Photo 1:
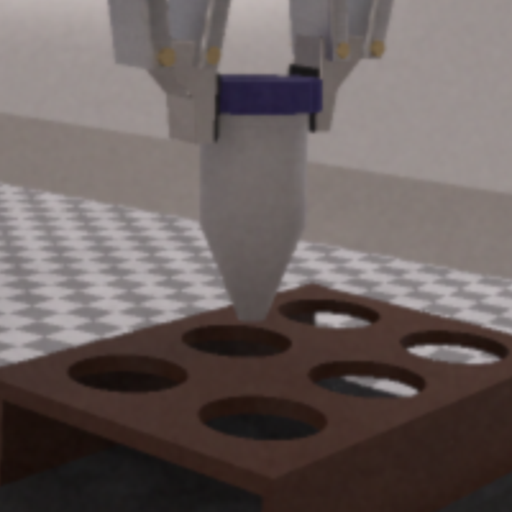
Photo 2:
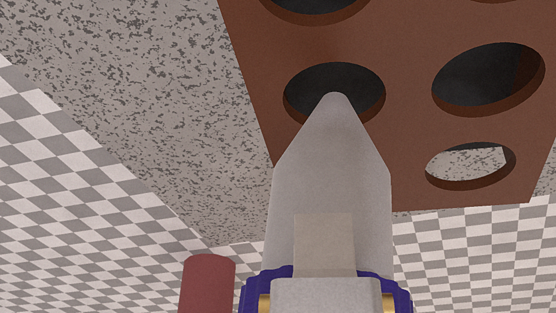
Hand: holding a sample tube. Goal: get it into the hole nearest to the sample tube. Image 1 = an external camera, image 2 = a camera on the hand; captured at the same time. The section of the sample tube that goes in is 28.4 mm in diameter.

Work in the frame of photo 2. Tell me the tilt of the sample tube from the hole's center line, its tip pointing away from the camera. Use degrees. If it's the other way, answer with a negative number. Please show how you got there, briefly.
If it were straight, the sample tube would be seen about 49° from end-on
It's seen about 48° from end-on
Its tail end leans 49 - 48 = 1° towards the camera, so its tip points away from the camera
Answer: 1

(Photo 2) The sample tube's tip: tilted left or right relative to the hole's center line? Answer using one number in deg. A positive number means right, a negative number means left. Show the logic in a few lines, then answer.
Tip at (334, 100)
30 mm back along its center line: (330, 195)
If it were straight, that would be at (339, 195)
The difference has a component of 9.6 px left
At about 4.23 px/mm, that's 9.6 / 4.23 = 2.3 mm
Its tail end leans asin(2.3 / 30) = 4° that way, so its tip points right
Answer: 4

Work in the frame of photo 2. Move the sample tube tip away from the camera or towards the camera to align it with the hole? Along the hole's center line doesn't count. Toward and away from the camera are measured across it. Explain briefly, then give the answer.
Photo 2: tip at (334, 100), hole at (333, 99)
Photo 1: tip at (251, 318), hole at (236, 340)
Let g be the gap along the axis, d the offset away from photo 2's camera, and s the offset to the right in photo 2
s ≈ 0.2 mm
In photo 2 it looks 0.4 mm out along the axis: 0.75 g + 0.66 d = 0.4
In photo 1 it looks 5.9 mm out along the axis: 0.96 g - 0.21 d - 0.19 s = 5.9
Solving: g = 5.1 mm, d = -5.1 mm
Answer: Away

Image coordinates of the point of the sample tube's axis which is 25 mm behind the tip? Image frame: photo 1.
(252, 225)

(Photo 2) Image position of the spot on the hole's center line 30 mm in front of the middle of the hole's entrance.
(338, 188)

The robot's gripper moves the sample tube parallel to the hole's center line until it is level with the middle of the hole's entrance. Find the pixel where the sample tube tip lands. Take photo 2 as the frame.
(334, 86)

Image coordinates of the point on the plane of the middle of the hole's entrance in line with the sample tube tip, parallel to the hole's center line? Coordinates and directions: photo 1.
(250, 337)

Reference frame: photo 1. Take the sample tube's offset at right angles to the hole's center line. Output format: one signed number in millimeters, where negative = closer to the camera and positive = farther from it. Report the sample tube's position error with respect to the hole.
3.7

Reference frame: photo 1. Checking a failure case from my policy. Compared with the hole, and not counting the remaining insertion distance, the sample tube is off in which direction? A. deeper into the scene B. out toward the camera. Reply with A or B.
A
